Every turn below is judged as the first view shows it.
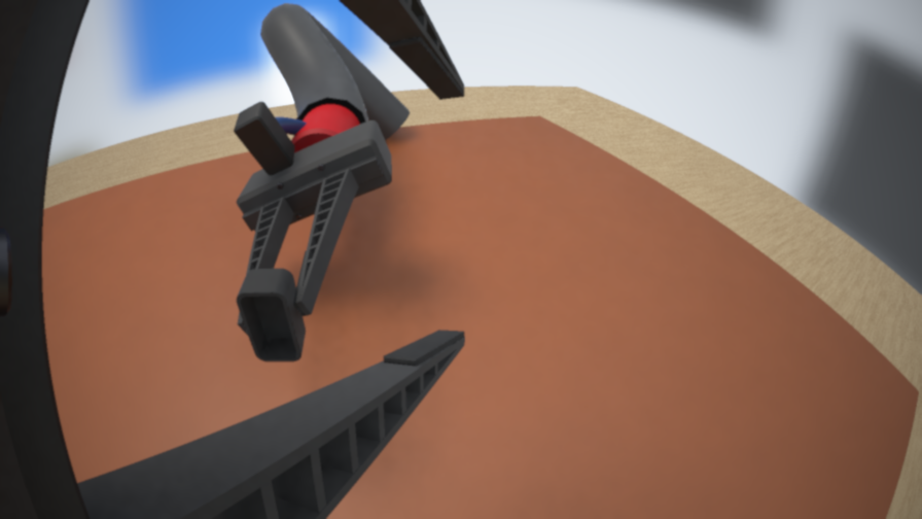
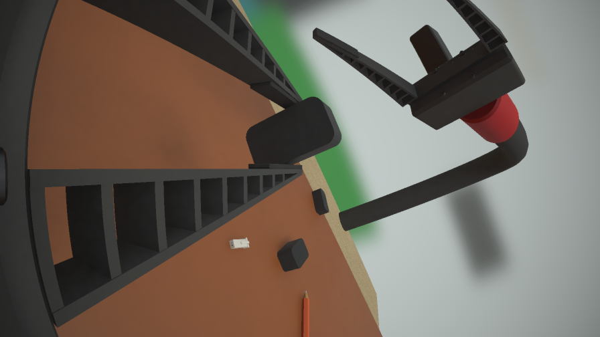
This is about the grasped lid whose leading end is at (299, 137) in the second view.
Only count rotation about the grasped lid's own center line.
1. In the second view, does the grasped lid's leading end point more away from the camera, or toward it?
Away
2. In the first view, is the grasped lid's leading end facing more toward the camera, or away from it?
Toward
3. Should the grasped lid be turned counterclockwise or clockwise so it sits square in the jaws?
Counterclockwise
